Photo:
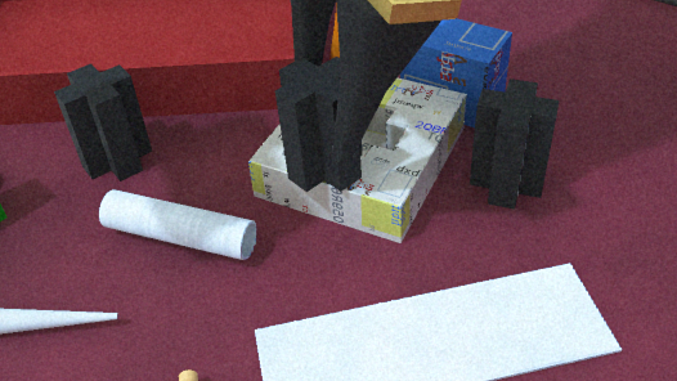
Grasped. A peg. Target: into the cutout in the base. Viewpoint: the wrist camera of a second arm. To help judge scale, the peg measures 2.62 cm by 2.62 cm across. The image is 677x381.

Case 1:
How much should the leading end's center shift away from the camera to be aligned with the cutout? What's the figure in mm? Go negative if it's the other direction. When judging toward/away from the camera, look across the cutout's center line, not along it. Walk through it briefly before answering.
Leading end at (325, 167), cutout at (362, 127)
Gap along the axis ≈ 1.2 mm
Pushed straight in, it lands at (326, 169)
Its miss has a component of 40.0 px closer to the camera
Scale that way ≈ 1.81 px/mm
Offset = 40.0 / 1.81 = 22.1 mm
Final answer: 22.1
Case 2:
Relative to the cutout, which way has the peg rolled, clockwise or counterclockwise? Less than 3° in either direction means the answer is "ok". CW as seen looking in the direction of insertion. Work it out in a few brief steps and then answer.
Across its leading end, its midline runs from (297, 185) to (353, 149)
Matched to the cutout, that would run from (308, 190) to (342, 144)
So it's rolled about 22° clockwise
Final answer: Clockwise
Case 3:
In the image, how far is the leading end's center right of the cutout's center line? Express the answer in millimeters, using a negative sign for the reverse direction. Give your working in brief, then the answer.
Leading end at (325, 167), cutout at (362, 127)
Gap along the axis ≈ 1.2 mm
Pushed straight in, it lands at (326, 169)
Its miss has a component of 38.7 px left
Scale that way ≈ 2.76 px/mm
Offset = 38.7 / 2.76 = 14.0 mm
Final answer: -14.0
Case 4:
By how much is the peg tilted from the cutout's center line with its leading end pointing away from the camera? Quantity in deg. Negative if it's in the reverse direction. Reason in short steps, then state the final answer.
If it were straight, the peg would be seen about 48° from end-on
It's seen about 49° from end-on
Its rear end leans 49 - 48 = 1° farther from the camera, so its leading end points closer to the camera
Final answer: -1
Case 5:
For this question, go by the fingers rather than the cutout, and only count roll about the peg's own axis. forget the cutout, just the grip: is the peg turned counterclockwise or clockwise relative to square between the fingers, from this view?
counterclockwise
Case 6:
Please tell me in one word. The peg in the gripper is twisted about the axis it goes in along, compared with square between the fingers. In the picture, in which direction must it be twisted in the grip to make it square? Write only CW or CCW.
CW
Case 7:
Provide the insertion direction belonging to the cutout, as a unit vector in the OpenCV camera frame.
[0.05, 0.74, 0.67]
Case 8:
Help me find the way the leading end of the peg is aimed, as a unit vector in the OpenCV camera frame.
[0.07, 0.75, 0.65]
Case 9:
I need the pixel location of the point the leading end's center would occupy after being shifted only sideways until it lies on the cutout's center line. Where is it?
(362, 124)
